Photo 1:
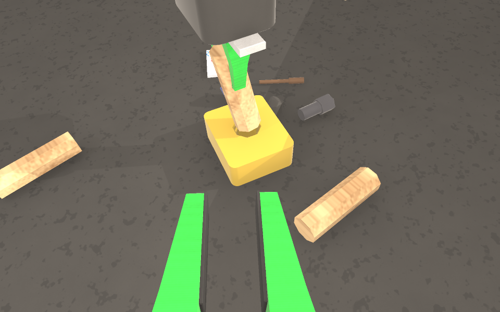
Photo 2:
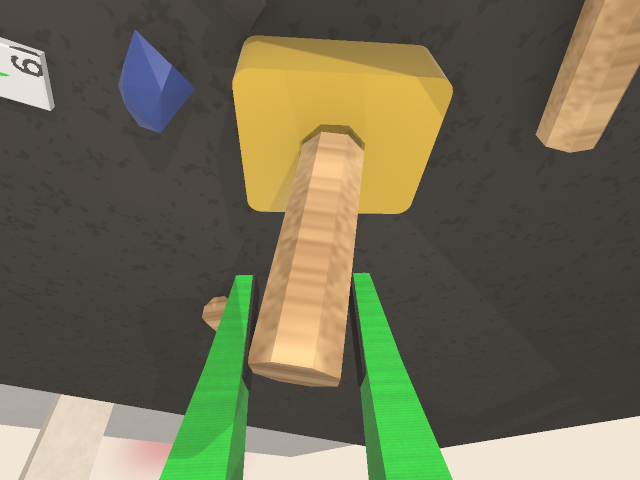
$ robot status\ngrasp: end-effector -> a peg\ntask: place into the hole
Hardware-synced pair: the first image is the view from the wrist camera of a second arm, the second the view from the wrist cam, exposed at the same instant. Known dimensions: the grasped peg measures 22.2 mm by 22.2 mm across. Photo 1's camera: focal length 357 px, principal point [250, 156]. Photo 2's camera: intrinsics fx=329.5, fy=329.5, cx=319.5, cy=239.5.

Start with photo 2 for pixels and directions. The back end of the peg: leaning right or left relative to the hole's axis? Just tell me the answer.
left
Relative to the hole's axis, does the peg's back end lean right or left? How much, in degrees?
12 degrees left
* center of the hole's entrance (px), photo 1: [246, 126]
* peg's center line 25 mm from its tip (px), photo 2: [323, 210]
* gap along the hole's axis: 4.3 mm
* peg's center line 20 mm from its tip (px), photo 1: [242, 106]
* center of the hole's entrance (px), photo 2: [331, 154]
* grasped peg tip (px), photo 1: [248, 123]
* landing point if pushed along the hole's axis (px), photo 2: [331, 150]
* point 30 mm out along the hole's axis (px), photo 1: [245, 103]
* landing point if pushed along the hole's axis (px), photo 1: [248, 126]
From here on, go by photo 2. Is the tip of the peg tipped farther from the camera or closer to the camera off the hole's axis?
closer
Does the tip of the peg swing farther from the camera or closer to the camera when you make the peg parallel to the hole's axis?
farther
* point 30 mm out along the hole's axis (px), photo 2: [337, 208]
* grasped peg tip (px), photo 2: [332, 157]
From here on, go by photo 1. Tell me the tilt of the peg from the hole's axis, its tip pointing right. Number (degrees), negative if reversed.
11
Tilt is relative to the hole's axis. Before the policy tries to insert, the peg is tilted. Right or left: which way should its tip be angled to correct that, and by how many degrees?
Left, 11 degrees
